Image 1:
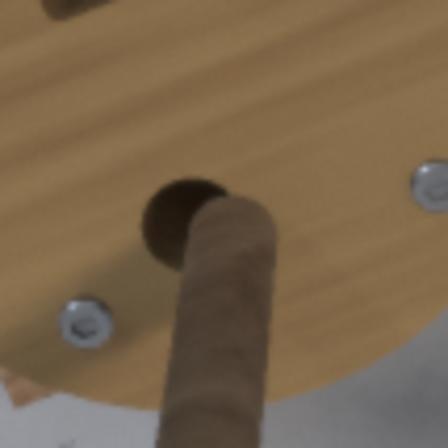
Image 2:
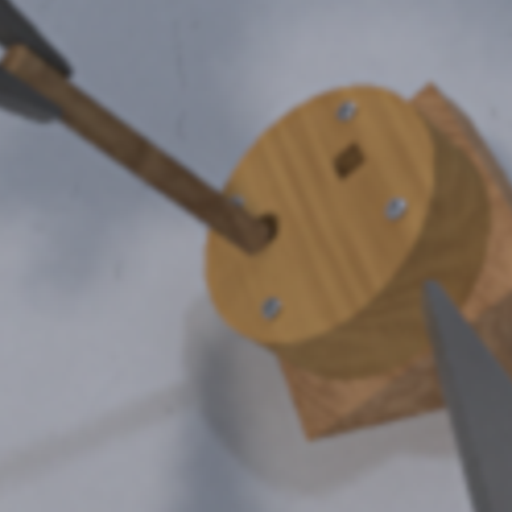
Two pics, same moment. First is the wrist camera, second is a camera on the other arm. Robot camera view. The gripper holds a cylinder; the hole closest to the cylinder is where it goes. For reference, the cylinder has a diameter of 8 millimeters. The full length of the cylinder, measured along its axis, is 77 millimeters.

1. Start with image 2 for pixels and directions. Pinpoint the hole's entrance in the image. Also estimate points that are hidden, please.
x=263, y=230
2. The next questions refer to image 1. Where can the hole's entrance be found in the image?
x=193, y=226
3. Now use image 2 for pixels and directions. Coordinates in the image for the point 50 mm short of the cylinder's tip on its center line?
x=105, y=131
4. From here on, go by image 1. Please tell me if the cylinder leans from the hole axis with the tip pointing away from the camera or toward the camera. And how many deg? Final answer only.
0 degrees
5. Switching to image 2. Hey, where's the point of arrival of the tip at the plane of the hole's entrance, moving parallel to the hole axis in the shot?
x=262, y=244
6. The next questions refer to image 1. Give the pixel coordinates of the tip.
x=233, y=232
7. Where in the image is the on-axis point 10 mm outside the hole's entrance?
x=189, y=271
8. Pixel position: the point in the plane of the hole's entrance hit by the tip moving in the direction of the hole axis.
x=234, y=226
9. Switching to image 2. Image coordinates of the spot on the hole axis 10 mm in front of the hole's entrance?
x=236, y=211
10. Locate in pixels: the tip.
x=259, y=241
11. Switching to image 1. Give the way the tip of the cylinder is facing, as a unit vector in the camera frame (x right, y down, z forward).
[0.01, -0.33, 0.94]
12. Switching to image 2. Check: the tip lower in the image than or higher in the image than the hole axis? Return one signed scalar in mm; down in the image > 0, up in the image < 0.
2.7
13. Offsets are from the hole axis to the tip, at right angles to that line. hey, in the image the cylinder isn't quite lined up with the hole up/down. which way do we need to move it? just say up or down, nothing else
up
